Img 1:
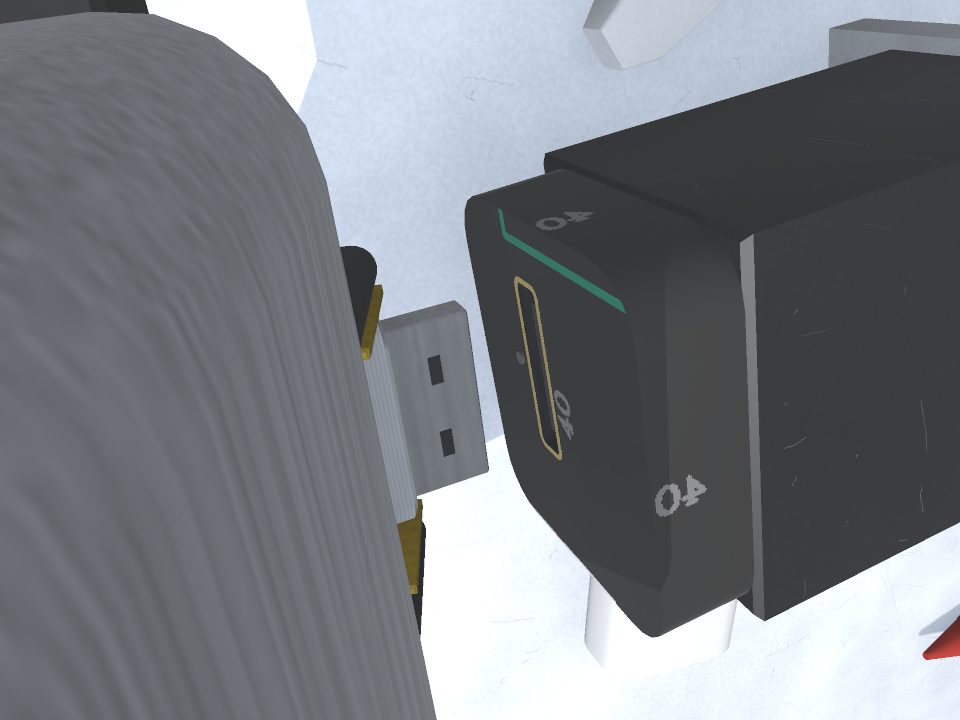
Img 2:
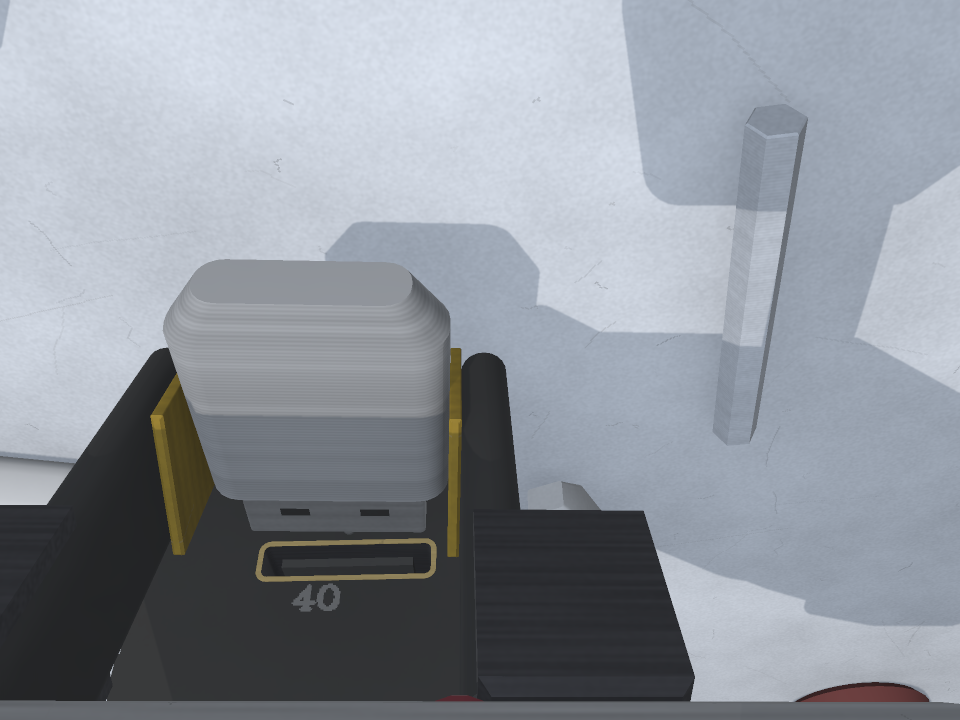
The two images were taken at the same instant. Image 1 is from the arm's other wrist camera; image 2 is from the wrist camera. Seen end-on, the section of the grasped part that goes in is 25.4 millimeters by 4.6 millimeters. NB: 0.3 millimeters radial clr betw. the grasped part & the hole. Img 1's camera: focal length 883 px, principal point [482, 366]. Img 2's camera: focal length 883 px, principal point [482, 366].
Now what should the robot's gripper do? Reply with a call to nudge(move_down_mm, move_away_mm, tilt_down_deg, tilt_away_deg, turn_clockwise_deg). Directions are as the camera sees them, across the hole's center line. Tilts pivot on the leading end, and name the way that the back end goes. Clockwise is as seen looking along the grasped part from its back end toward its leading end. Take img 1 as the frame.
nudge(1.0, -1.4, 3, 1, 0)
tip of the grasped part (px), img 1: [473, 388]
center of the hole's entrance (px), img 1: [538, 371]
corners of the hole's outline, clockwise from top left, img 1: [516, 280], [533, 292], [560, 456], [543, 440]
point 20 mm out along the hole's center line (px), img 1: [405, 421]
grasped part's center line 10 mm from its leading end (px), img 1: [404, 409]
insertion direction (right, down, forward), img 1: [0.90, -0.33, 0.28]
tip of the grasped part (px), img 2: [339, 518]
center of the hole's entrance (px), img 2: [346, 559]
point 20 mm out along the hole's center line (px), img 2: [326, 489]
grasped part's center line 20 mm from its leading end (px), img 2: [326, 437]
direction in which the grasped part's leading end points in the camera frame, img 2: [-0.04, 0.66, 0.75]
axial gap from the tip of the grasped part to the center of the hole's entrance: 9.3 mm
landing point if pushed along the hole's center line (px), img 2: [348, 550]
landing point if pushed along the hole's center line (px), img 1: [533, 366]
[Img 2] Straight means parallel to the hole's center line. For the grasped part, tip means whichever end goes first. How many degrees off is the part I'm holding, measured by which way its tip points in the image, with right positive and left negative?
-3°
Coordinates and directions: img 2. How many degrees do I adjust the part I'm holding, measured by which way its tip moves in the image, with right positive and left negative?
3°
